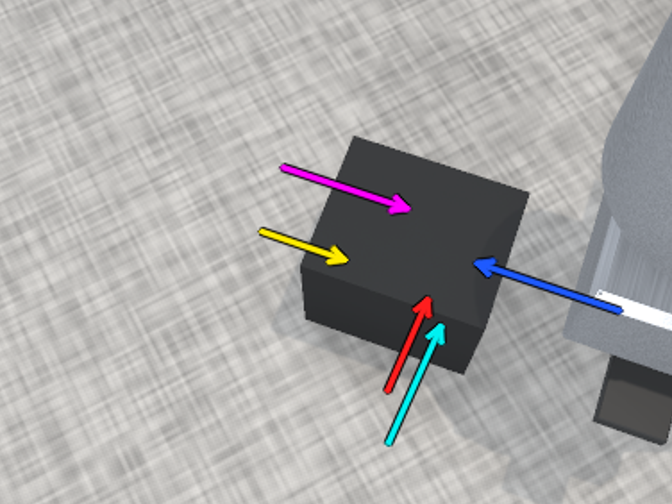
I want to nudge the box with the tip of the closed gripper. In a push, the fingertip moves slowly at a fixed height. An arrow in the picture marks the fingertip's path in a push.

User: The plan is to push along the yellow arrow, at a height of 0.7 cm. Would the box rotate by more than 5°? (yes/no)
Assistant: no
